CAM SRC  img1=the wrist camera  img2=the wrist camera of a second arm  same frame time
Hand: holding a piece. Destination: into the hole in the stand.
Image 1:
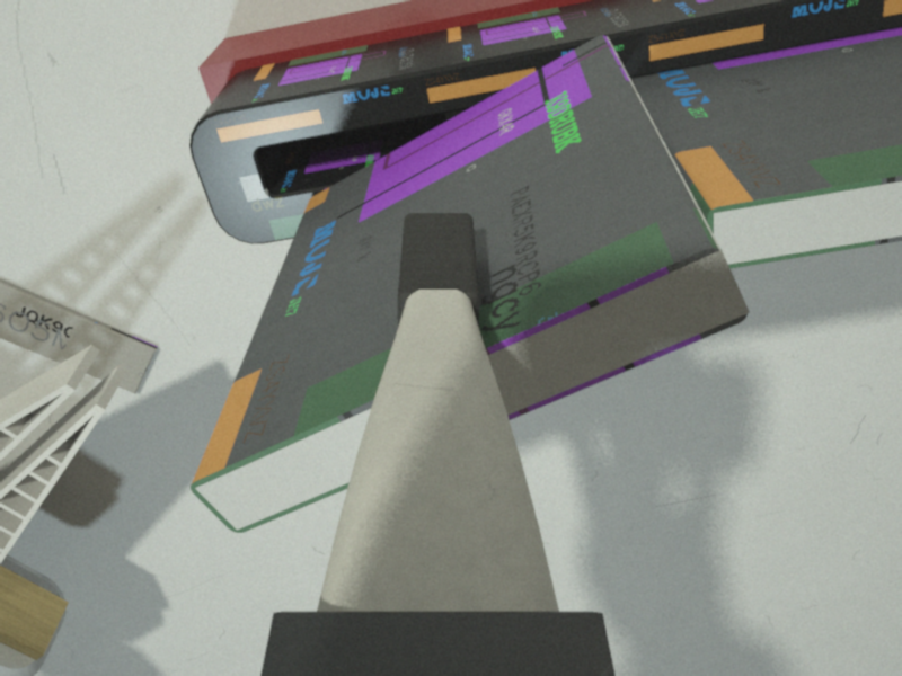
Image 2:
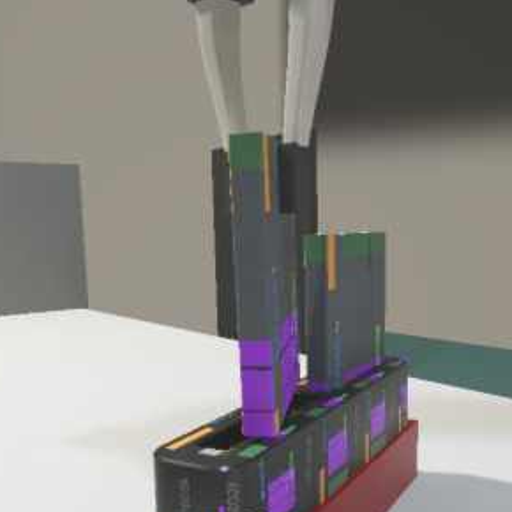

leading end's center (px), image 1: (458, 143)
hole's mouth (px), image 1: (422, 144)
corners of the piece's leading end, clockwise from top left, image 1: (305, 200), (605, 32), (627, 79), (332, 237)
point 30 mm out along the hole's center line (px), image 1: (420, 194)
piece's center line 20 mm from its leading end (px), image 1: (456, 176)
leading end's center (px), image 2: (275, 401)
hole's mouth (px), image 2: (265, 416)
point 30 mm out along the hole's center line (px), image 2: (264, 341)
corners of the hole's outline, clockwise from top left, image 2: (193, 444), (296, 391), (322, 394), (223, 450)
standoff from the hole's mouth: 3.9 mm
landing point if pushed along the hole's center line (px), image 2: (275, 411)
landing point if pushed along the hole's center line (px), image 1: (458, 137)
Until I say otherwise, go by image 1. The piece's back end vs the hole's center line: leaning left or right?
left
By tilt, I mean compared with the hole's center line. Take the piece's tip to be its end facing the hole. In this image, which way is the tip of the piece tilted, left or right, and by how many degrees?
Right, 2 degrees
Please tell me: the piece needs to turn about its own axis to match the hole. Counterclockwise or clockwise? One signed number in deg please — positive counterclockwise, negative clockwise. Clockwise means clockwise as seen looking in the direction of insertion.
-20
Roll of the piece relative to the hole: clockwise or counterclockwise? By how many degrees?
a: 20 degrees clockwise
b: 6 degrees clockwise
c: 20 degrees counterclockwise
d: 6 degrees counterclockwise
c
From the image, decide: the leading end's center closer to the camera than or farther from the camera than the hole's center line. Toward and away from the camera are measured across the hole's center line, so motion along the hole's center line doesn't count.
closer
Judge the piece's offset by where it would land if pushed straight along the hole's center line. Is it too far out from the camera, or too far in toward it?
Too far in toward the camera, 1.7 mm.
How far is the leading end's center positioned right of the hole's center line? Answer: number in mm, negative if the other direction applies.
8.5
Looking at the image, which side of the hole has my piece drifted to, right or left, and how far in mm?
Right, 8.5 mm
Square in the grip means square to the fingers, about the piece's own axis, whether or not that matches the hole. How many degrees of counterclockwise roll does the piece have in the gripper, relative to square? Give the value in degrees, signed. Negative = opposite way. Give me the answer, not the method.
31
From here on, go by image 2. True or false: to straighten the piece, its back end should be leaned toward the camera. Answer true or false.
false
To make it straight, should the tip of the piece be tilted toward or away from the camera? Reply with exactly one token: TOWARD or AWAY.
TOWARD
